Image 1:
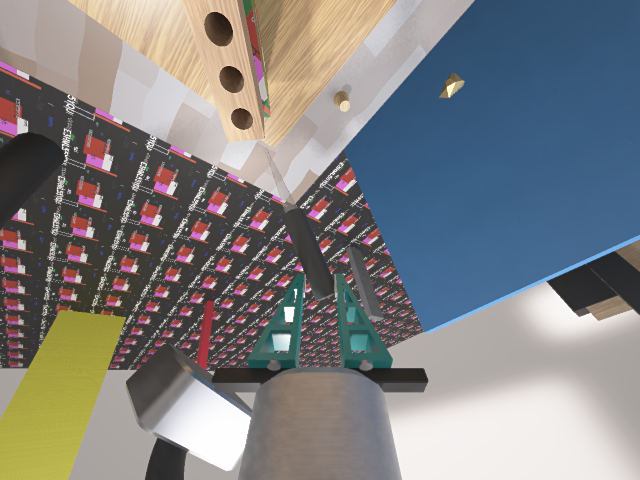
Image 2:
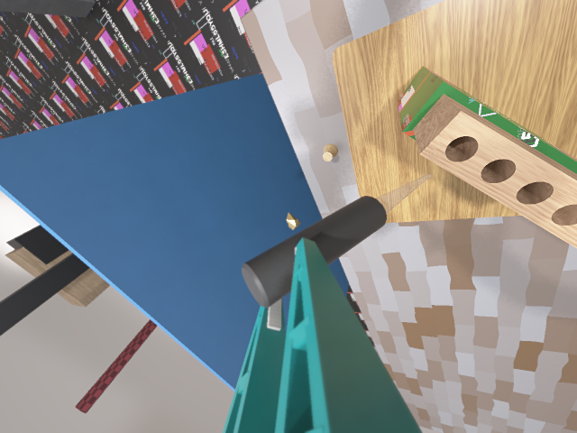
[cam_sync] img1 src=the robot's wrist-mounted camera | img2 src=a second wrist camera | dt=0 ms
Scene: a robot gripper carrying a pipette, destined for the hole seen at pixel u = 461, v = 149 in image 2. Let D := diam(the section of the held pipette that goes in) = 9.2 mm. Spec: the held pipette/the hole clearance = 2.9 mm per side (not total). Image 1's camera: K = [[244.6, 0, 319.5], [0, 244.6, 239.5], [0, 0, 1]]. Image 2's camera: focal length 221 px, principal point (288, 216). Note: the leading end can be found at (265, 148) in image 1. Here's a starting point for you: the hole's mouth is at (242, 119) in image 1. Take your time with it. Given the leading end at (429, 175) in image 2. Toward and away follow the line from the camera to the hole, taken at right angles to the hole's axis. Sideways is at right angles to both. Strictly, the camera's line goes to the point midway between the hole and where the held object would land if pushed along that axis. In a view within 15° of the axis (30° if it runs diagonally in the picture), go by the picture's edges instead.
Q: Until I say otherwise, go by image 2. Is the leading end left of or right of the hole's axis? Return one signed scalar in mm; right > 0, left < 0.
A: -18
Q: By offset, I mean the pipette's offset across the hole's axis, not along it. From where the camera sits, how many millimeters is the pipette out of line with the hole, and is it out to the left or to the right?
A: 18 mm, to the left
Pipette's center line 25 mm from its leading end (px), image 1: (278, 180)
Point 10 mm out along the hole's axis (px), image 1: (241, 125)
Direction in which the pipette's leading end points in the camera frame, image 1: [-0.39, -0.91, 0.15]
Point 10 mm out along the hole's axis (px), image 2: (465, 156)
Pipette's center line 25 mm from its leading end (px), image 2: (403, 191)
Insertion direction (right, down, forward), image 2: [0.34, -0.59, 0.74]
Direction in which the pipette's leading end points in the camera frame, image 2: [0.79, -0.40, 0.46]
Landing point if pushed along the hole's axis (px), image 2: (424, 158)
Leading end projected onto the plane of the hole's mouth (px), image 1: (264, 133)
